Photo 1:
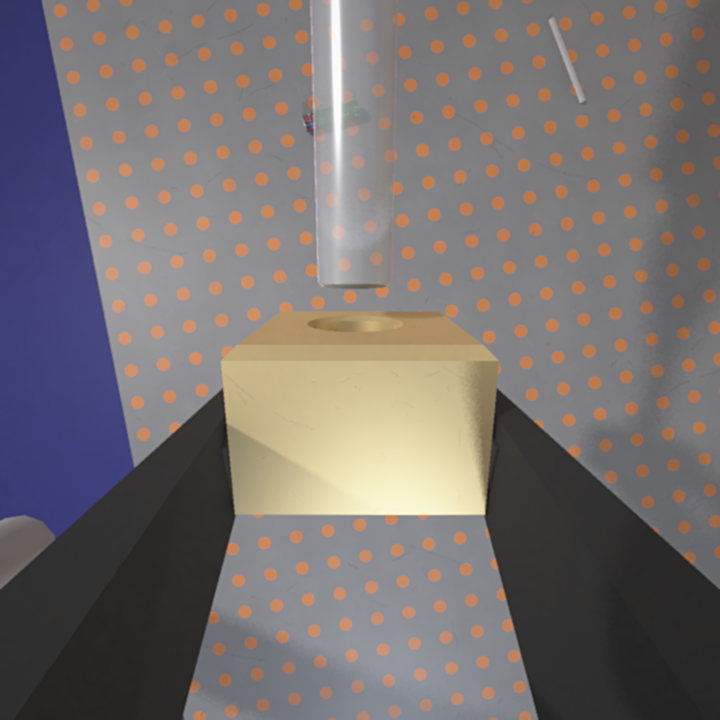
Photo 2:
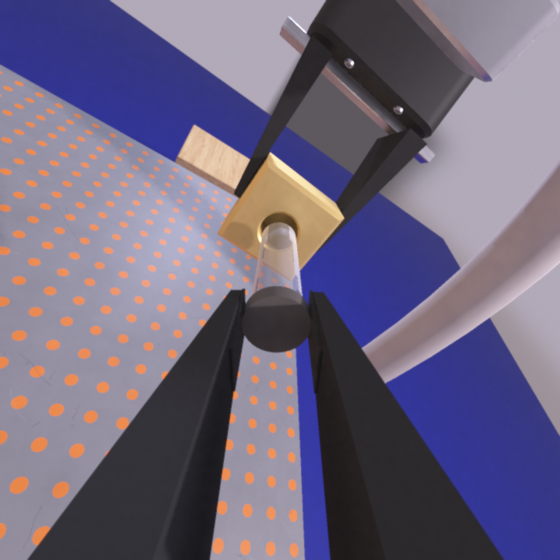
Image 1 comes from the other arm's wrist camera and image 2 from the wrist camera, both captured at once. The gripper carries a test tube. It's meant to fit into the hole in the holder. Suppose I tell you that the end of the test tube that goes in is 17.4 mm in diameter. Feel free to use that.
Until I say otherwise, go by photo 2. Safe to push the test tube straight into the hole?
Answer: Yes. It's lined up and straight, so slide it straight in.
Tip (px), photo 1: (355, 286)
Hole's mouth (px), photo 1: (355, 322)
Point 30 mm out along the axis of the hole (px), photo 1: (354, 188)
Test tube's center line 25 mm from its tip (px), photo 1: (354, 170)
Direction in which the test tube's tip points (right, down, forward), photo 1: [0.00, 0.97, 0.26]
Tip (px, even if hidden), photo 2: (278, 238)
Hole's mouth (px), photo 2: (278, 232)
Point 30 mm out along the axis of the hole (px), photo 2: (278, 255)
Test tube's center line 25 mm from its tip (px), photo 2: (278, 258)
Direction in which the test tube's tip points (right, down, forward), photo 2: [0.01, -0.47, 0.88]
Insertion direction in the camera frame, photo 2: [0.01, -0.47, 0.88]
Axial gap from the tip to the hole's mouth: 8.8 mm
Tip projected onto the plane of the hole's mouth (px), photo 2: (278, 232)
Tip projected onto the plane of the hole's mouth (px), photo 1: (355, 322)
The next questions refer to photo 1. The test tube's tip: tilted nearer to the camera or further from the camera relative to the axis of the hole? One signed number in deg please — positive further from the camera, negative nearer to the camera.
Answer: 0
